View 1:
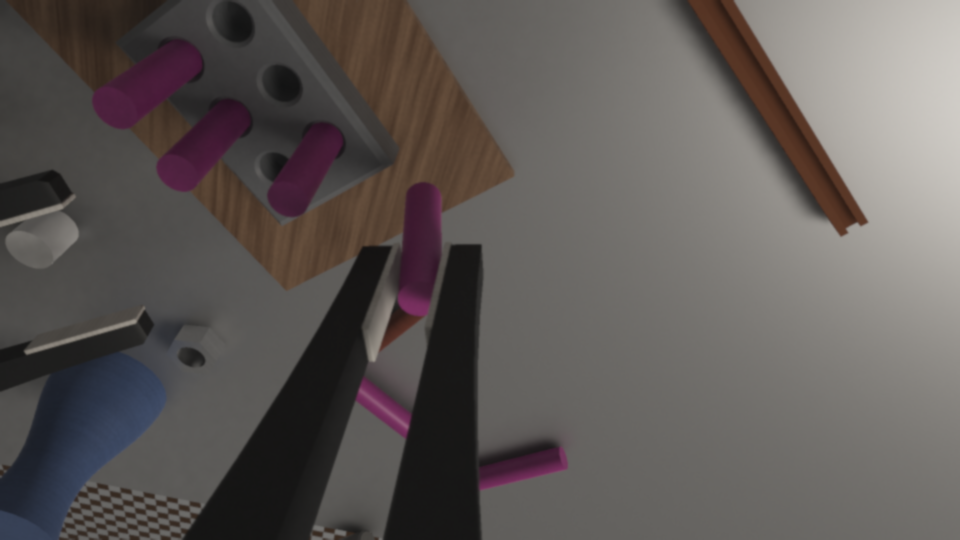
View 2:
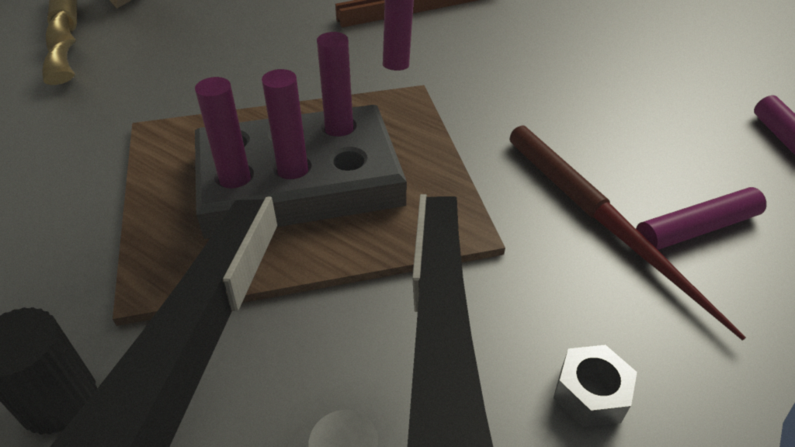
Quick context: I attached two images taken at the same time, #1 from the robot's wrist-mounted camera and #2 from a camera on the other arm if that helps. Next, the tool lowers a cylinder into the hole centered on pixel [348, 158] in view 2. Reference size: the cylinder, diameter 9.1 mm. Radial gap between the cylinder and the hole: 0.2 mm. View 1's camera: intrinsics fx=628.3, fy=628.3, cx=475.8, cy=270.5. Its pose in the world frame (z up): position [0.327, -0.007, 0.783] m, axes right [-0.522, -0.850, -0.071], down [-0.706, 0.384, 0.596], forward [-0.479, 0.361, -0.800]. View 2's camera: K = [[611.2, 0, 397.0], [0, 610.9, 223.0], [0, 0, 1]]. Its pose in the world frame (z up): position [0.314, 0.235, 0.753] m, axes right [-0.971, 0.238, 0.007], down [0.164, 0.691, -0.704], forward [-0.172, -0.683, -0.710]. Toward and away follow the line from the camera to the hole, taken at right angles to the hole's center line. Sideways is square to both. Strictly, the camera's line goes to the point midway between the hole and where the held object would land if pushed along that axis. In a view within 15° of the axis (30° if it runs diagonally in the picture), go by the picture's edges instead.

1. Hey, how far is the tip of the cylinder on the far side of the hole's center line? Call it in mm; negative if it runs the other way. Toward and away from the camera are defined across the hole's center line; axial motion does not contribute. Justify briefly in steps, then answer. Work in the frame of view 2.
View 2: tip at [395, 64], hole at [348, 158]
View 1: tip at [423, 197], hole at [275, 169]
Let g be the gap along the axis, d the offset away from view 2's camera, and s the offset to the right in view 2
s ≈ 15.9 mm
In view 2 it looks 30.7 mm out along the axis: 0.78 g + 0.63 d - 0.03 s = 30.7
In view 1 it looks -15.3 mm out along the axis: 0.57 g - 0.71 d + 0.42 s = -15.3
Solving: g = 9.1 mm, d = 38.2 mm
So: 38.2
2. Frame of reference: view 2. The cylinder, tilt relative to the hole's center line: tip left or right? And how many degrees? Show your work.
Tip at [395, 64]
20 mm back along its center line: [398, 5]
If it were straight, that would be at [396, 8]
The difference has a component of 3.1 px right
At about 3.14 px/mm, that's 3.1 / 3.14 = 1.0 mm
Its rear end leans asin(1.0 / 20) = 3° that way, so its tip points left
So: left, 3°
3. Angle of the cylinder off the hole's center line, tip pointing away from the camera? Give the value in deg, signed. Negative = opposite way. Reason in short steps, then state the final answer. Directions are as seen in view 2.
If it were straight, the cylinder would be seen about 59° from end-on
It's seen about 66° from end-on
Its rear end leans 66 - 59 = 7° away from the camera, so its tip points towards the camera
So: -7
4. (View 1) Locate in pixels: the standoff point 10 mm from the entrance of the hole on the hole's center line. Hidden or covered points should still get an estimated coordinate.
[263, 188]
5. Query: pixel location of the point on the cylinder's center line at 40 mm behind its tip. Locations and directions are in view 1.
[420, 296]
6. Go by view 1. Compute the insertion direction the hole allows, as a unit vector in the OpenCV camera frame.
[0.07, -0.60, 0.80]
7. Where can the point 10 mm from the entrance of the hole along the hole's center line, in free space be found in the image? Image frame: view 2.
[346, 131]
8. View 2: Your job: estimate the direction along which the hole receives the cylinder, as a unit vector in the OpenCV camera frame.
[-0.01, 0.70, 0.71]
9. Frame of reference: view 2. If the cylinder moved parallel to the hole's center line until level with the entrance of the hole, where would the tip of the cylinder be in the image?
[395, 87]
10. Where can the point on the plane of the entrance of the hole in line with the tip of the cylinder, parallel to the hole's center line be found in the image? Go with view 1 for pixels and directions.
[428, 180]
